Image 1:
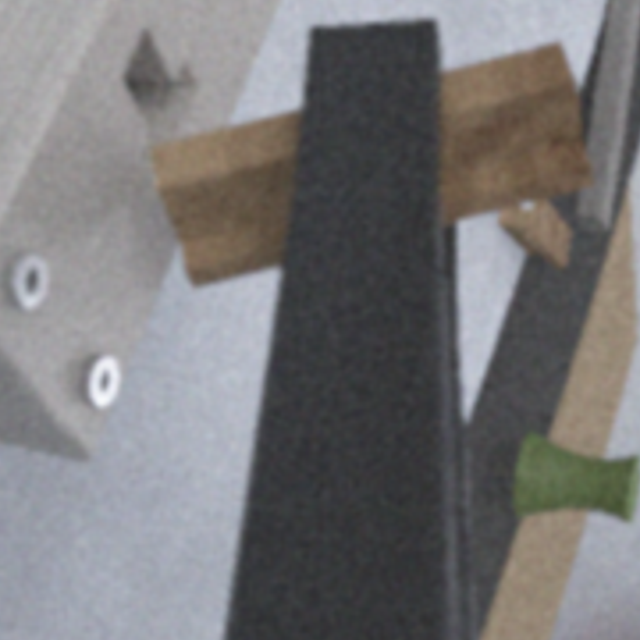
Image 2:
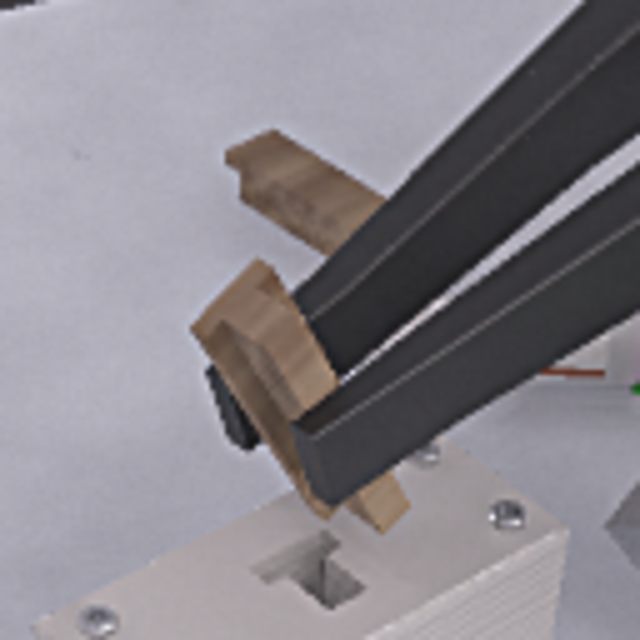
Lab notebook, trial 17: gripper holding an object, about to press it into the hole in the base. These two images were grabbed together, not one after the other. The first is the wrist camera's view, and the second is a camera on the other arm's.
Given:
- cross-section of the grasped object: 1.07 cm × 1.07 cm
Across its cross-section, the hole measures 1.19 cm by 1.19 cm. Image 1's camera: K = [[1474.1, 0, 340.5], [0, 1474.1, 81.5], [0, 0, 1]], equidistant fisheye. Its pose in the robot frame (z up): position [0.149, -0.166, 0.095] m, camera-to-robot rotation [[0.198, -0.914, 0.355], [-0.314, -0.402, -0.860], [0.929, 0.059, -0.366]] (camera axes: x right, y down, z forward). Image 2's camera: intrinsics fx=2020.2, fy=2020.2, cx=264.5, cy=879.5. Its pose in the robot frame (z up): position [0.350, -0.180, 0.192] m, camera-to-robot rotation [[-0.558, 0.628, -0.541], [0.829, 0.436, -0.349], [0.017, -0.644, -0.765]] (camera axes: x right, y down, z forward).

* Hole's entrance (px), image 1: [156, 94]
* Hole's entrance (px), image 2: [316, 573]
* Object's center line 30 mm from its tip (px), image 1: [505, 119]
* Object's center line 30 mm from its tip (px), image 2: [274, 347]

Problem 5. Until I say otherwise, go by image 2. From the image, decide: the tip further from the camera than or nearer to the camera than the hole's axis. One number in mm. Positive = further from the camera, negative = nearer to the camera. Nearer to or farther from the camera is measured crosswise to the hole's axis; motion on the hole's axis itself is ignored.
8.8

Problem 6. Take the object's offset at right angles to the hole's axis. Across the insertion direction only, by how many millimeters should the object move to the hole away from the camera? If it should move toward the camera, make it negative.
-8.8 mm
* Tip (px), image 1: [169, 206]

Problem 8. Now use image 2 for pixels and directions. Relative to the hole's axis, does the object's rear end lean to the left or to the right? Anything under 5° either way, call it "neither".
Left

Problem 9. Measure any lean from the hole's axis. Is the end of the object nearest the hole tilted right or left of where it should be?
right

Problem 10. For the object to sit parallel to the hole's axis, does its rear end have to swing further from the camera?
Yes

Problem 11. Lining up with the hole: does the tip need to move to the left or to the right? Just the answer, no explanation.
Left
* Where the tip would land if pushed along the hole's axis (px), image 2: [367, 528]
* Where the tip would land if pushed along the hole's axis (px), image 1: [125, 201]

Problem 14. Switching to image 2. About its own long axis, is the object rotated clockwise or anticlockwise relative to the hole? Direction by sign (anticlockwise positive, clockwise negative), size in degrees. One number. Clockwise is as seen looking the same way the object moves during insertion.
0
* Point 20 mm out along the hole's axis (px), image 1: [362, 109]
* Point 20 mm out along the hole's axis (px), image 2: [323, 438]
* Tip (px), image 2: [369, 500]
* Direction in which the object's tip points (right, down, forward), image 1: [-0.97, 0.25, 0.01]

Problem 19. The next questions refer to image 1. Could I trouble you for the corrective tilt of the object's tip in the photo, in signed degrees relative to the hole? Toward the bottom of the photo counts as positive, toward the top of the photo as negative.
-19°

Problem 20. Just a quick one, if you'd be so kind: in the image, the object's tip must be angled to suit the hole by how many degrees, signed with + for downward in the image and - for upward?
-19°
